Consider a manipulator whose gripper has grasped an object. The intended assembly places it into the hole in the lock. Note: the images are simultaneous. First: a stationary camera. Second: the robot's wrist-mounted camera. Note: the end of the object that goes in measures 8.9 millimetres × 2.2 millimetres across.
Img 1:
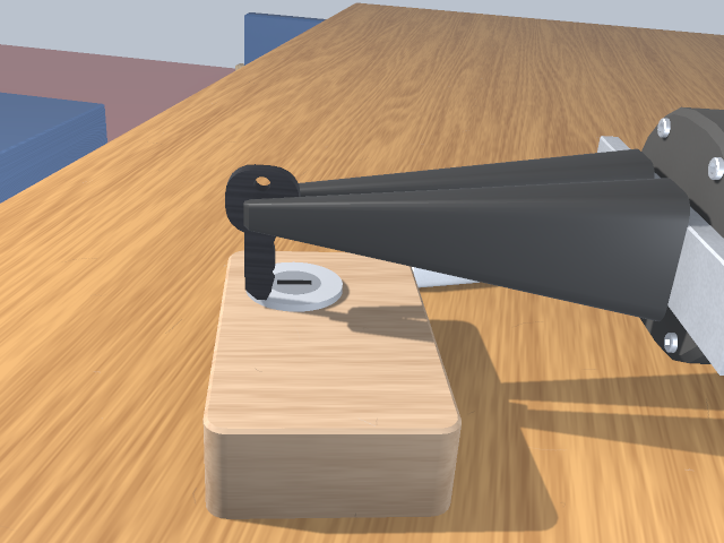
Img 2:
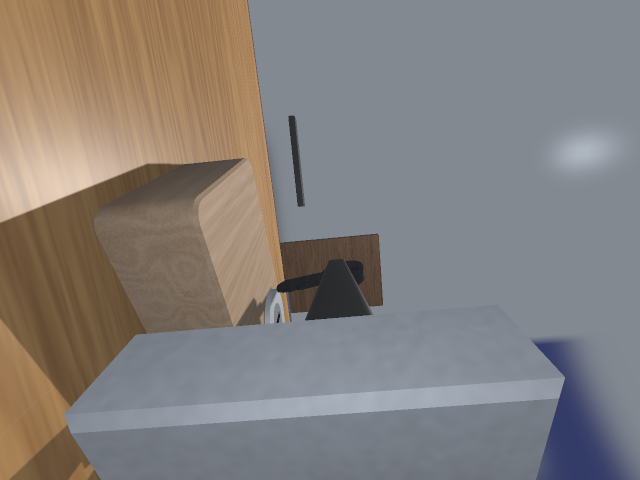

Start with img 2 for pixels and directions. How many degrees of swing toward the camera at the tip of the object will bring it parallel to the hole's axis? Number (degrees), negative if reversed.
6
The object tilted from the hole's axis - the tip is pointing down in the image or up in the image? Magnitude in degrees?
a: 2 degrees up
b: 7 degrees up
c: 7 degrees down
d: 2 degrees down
c
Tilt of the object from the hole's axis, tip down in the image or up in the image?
Down
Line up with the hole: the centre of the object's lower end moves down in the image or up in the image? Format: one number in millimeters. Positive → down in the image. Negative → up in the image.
13
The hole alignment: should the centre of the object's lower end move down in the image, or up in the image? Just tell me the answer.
Down
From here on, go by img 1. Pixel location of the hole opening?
(294, 282)
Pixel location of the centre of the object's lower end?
(261, 297)
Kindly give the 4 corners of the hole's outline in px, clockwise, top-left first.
(277, 279), (311, 280), (311, 284), (277, 284)
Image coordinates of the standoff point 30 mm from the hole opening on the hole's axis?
(297, 180)
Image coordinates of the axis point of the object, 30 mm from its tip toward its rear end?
(262, 199)
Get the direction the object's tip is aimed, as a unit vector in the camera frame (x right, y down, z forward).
[-0.08, 0.83, 0.56]
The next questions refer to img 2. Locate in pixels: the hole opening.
(278, 320)
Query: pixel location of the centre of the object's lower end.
(277, 288)
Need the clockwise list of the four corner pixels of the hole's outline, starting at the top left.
(278, 310), (280, 315), (276, 331), (275, 325)
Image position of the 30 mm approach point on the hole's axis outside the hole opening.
(347, 314)
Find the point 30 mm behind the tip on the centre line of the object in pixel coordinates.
(344, 274)
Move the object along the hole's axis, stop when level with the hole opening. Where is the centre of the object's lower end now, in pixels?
(276, 288)
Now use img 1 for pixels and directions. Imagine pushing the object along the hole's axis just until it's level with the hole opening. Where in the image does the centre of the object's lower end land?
(261, 298)
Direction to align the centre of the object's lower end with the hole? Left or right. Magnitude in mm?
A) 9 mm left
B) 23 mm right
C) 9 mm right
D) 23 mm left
C
